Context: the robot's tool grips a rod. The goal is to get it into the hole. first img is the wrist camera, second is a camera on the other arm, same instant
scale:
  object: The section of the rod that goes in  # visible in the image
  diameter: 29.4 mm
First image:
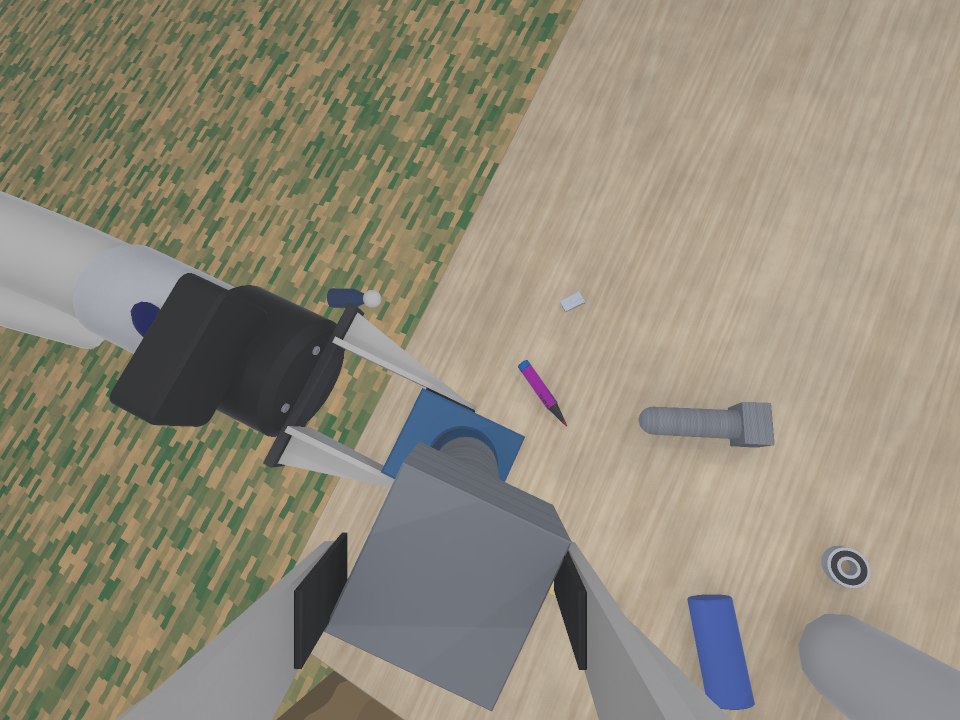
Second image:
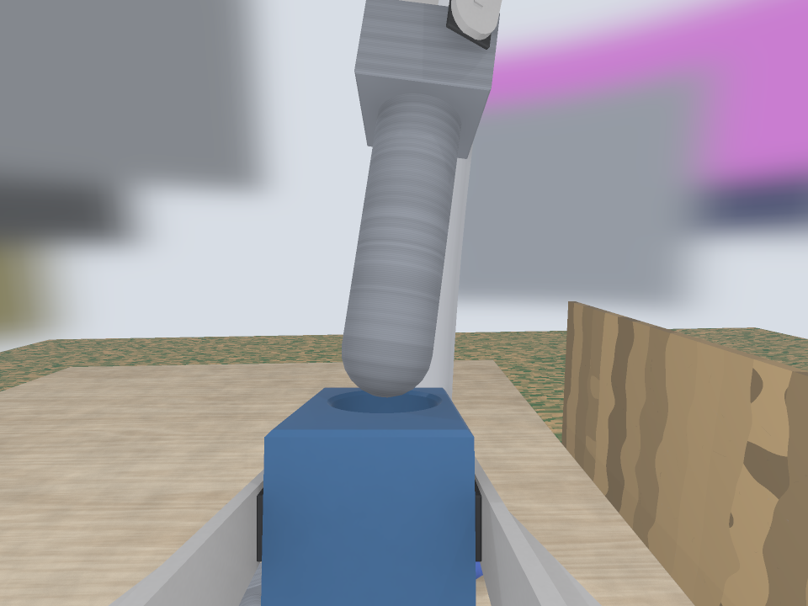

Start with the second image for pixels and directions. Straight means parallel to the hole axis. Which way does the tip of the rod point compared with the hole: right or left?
Left
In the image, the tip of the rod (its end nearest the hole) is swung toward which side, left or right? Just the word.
left
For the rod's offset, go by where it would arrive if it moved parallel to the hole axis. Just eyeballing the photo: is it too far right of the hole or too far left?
It's too far left.
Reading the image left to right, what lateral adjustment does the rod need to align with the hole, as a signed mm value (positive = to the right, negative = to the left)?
+1.3 mm
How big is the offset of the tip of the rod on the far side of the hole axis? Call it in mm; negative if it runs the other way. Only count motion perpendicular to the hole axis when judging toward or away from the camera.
+2.1
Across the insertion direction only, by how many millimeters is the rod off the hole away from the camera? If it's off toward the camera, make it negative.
+2.1 mm
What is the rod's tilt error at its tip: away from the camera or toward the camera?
The tip is off by 3° toward the camera.
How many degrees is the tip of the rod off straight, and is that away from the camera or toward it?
3°, toward the camera
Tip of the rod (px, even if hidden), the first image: x=466, y=461
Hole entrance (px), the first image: x=461, y=462
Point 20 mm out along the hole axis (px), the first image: x=459, y=466
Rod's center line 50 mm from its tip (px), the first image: x=461, y=492
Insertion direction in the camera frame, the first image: [0.01, 0.15, 0.99]
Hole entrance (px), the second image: x=385, y=399
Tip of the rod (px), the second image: x=380, y=395
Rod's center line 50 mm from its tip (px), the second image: x=402, y=244
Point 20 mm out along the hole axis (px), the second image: x=385, y=335
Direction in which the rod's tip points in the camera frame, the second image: [-0.13, 0.98, -0.12]
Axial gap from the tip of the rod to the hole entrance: 0.8 mm
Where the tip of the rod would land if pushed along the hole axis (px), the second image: x=380, y=398
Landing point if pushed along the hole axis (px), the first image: x=466, y=461
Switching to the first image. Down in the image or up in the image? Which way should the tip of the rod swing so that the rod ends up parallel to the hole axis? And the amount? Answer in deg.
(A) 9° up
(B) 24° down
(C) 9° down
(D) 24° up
C
